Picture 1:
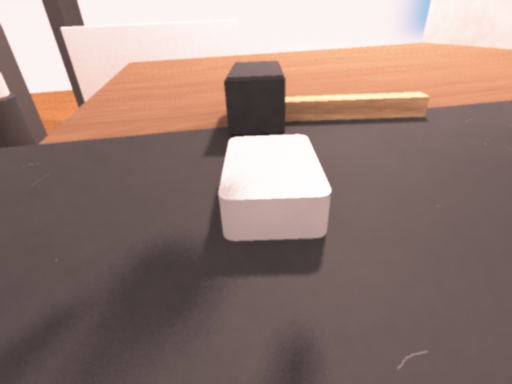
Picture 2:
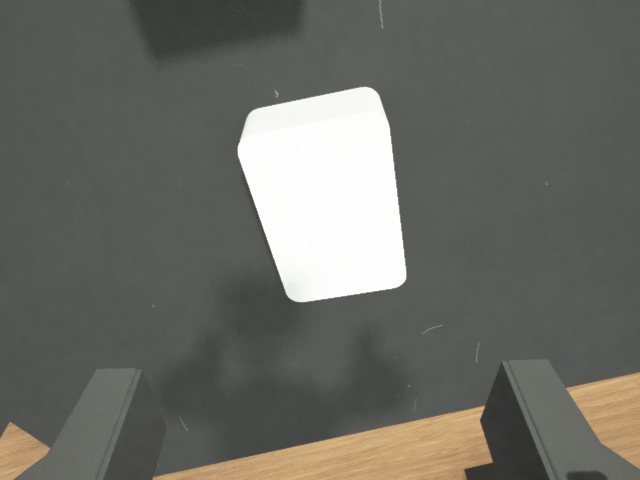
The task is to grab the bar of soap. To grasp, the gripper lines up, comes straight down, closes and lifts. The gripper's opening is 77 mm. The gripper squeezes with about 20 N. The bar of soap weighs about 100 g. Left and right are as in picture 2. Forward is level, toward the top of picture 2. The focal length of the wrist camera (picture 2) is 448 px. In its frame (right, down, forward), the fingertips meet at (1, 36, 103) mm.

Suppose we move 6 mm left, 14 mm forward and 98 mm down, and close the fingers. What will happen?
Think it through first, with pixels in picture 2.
Open fingertips: (202, 151) and (402, 147)
Their height above the table: 22 mm
Way in: clear.
The fingers overlap it by 4 mm from their tips.
Width at the pads: 60 mm
Once gripped, the pads press on it about 5° from head-on.
Weight: about 100 g
Center of mass: (329, 204), 32 mm horizontally from the middle of where it's gripped
The pads can hold that.
Answer: It's held firmly, and lifts cleanly.

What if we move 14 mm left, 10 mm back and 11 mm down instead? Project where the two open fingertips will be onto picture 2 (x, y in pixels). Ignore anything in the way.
(123, 384) and (416, 377)

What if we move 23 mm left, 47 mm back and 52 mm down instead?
(161, 350) and (361, 346)

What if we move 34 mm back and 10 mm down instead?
(191, 434) and (451, 429)

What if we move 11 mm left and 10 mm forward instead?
(93, 373) and (448, 365)

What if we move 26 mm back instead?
(177, 455) and (466, 449)

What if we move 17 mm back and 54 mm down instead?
(209, 290) and (429, 285)

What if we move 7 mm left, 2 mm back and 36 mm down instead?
(168, 297) and (428, 291)
